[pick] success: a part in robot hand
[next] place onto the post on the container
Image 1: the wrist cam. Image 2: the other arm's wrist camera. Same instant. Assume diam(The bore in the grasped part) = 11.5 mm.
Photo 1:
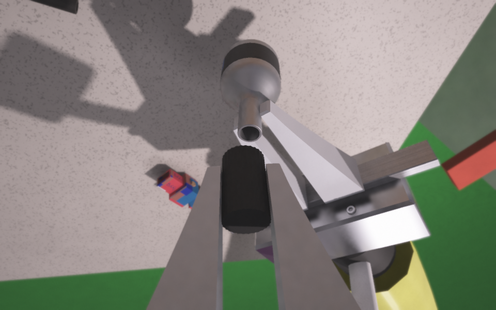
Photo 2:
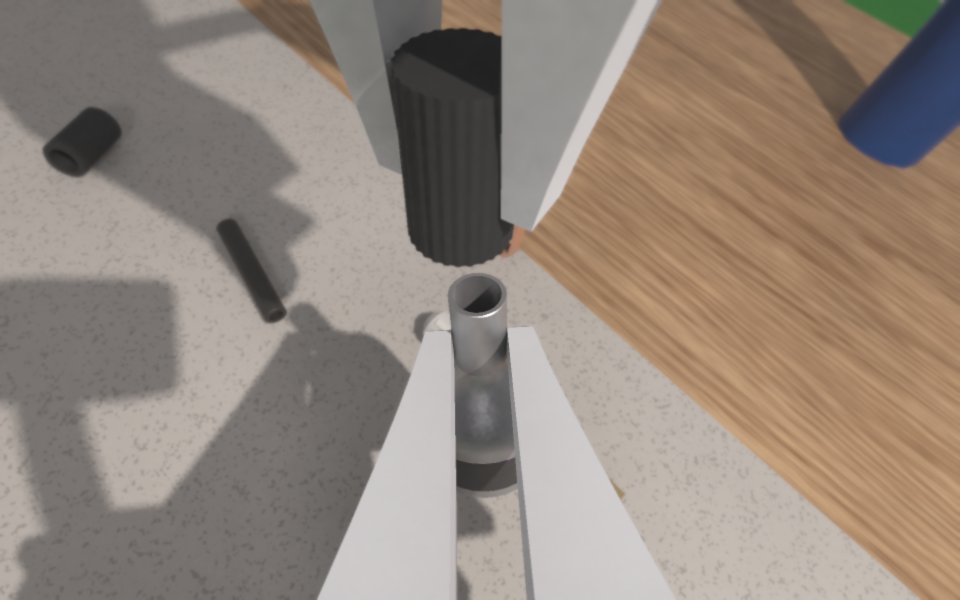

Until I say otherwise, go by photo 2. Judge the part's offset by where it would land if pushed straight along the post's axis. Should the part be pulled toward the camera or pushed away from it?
pulled
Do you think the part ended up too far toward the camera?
No
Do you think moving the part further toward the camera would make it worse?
No
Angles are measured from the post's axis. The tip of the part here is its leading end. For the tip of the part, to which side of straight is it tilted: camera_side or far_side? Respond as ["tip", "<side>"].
["tip", "far_side"]
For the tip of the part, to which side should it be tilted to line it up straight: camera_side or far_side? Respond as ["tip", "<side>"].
["tip", "camera_side"]
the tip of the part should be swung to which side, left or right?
right
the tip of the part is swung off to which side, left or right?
left
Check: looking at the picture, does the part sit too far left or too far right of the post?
Too far left
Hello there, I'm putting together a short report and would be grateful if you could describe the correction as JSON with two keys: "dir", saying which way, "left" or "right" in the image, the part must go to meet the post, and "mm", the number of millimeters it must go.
{"dir": "right", "mm": 2.1}
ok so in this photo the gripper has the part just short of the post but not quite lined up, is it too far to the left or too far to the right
too far to the left
